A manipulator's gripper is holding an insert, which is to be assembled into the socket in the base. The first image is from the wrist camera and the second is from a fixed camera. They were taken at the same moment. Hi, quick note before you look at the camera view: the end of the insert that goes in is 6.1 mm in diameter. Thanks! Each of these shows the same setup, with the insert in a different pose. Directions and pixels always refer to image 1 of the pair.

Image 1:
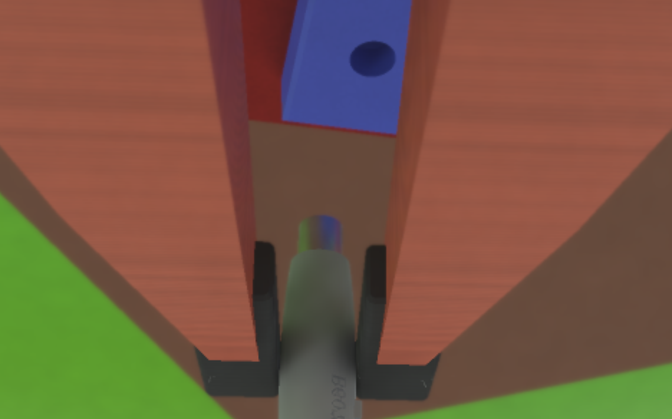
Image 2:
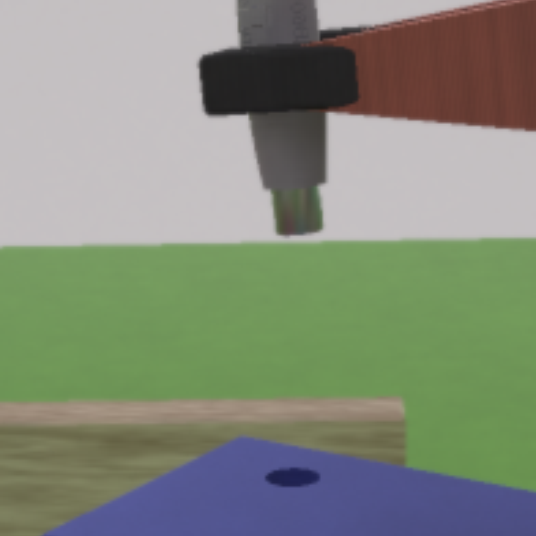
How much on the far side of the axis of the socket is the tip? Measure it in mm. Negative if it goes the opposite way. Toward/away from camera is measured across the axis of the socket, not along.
1.3
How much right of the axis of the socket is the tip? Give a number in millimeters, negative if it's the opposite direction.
-8.7
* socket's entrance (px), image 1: (372, 59)
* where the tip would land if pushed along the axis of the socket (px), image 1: (315, 69)

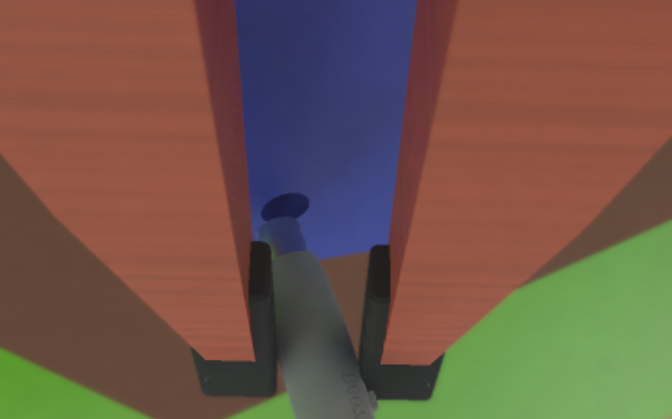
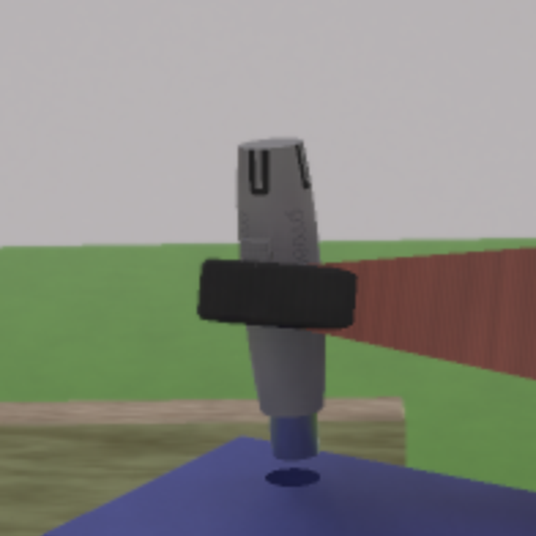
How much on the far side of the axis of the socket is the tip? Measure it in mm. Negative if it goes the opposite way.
0.0
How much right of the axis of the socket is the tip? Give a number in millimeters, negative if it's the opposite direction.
-1.8
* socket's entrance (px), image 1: (285, 208)
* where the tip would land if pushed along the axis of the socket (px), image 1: (272, 213)
